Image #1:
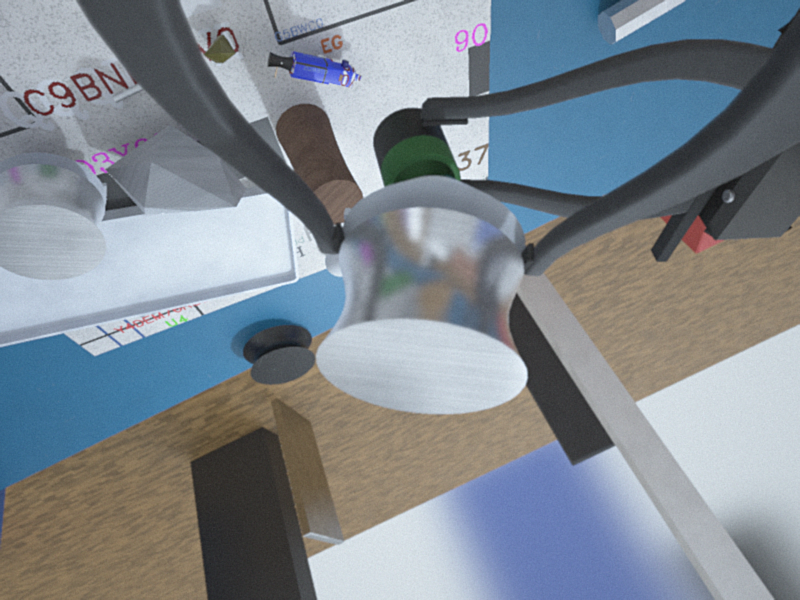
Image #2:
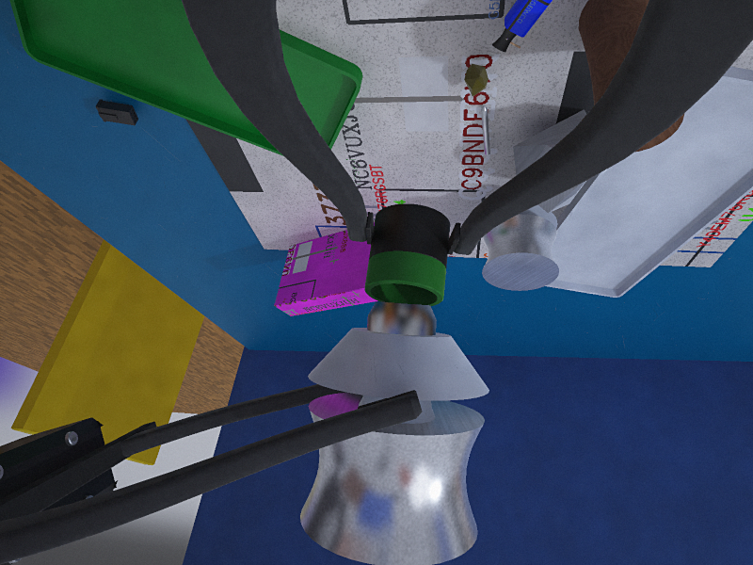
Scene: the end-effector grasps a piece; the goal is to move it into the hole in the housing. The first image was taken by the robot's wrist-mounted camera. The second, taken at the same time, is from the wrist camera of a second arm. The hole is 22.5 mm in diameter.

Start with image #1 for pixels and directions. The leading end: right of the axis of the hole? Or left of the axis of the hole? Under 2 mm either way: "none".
Right

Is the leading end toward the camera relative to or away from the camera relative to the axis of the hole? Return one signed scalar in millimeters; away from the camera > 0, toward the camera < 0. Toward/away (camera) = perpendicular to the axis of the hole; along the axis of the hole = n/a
1.2

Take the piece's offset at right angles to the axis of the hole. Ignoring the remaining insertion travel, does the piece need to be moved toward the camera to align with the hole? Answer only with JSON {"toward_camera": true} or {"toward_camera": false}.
{"toward_camera": true}

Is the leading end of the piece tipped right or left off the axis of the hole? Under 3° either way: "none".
Right
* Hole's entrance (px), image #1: (423, 186)
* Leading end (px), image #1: (437, 192)
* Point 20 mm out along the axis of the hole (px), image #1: (437, 227)
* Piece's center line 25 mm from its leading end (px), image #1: (431, 249)
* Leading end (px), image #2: (403, 303)
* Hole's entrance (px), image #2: (403, 295)
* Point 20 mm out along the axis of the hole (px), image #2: (396, 354)
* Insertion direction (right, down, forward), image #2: [0.13, -0.93, 0.33]
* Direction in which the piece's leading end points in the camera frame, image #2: [0.07, -1.00, 0.03]
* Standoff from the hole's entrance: 3.9 mm
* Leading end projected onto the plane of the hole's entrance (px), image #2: (404, 291)
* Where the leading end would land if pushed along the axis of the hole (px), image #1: (434, 185)
